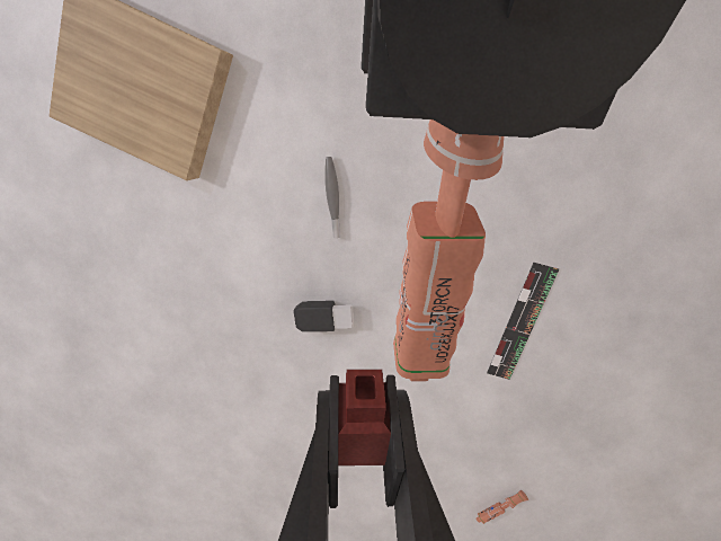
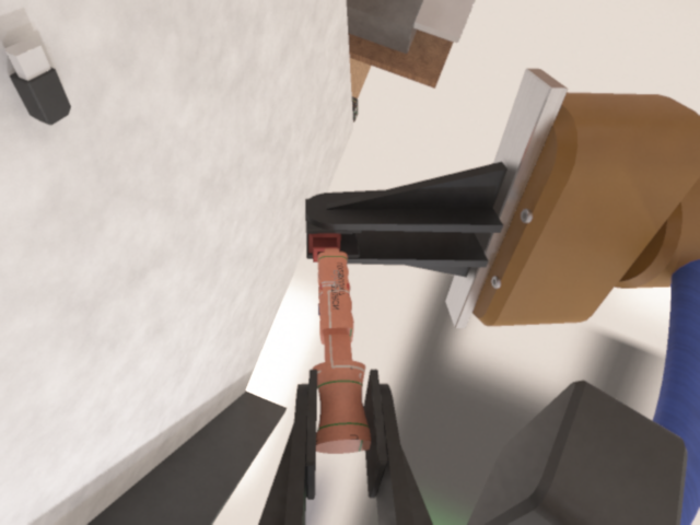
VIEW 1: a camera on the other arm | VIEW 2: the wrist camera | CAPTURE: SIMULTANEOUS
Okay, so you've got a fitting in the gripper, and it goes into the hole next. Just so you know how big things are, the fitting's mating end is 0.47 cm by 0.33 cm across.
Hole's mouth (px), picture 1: [365, 386]
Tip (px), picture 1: [417, 370]
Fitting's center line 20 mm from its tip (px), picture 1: [432, 294]
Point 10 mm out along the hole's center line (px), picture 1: [368, 355]
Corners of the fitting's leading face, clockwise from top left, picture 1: [407, 360], [424, 360], [428, 381], [410, 382]
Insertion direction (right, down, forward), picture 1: [-0.04, 0.76, 0.65]
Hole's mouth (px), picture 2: [324, 255]
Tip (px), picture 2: [331, 252]
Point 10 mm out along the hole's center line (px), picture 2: [325, 275]
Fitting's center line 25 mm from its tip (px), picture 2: [335, 312]
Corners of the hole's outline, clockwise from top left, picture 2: [317, 251], [332, 251], [332, 259], [317, 259]
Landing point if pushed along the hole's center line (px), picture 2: [331, 236]
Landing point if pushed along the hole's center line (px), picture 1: [411, 395]
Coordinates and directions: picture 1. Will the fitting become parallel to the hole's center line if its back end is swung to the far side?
Yes
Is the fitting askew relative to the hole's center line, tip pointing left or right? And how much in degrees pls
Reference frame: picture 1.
1° right
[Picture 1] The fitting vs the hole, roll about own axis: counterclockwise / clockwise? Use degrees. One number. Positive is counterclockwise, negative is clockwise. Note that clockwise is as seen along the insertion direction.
-1
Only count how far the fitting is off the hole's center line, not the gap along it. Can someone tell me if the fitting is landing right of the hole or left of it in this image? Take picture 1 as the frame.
It's landing right of it.
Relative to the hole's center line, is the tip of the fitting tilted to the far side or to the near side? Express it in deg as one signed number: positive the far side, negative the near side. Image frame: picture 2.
-2
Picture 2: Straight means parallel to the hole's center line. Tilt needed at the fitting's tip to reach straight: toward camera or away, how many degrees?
Away, 2°
